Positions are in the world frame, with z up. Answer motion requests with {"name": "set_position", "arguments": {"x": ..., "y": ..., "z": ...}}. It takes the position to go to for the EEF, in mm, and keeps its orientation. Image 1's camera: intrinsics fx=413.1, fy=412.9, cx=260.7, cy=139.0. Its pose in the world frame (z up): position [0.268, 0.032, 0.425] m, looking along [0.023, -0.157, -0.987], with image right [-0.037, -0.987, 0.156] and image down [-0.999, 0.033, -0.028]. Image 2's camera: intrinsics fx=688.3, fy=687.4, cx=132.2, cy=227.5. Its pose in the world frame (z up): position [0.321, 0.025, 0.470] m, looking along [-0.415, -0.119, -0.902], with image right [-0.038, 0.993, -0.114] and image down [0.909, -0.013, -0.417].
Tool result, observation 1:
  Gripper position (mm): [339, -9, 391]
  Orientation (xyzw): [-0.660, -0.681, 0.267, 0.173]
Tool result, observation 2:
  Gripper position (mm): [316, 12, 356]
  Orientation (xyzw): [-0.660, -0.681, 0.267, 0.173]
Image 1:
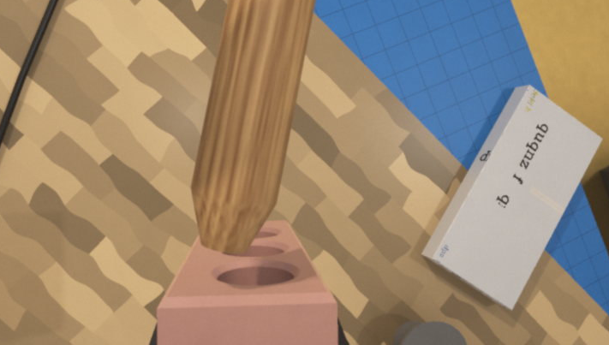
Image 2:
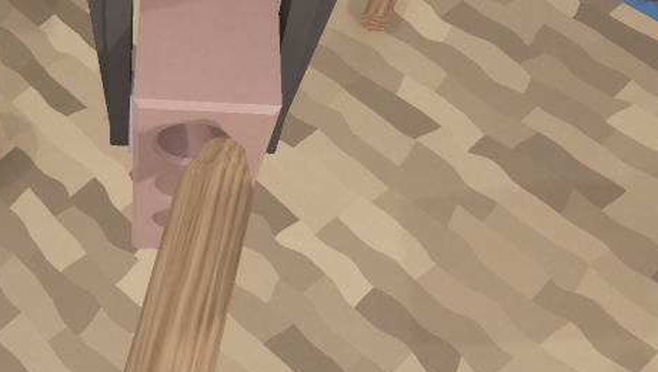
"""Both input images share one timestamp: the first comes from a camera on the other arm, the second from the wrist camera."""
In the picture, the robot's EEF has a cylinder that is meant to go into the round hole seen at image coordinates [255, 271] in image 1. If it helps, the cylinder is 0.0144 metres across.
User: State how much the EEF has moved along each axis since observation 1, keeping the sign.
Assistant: [-23, 21, -35]
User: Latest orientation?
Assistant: [-0.660, -0.681, 0.267, 0.173]
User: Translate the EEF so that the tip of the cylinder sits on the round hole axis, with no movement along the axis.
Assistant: {"name": "set_position", "arguments": {"x": 316, "y": 5, "z": 345}}
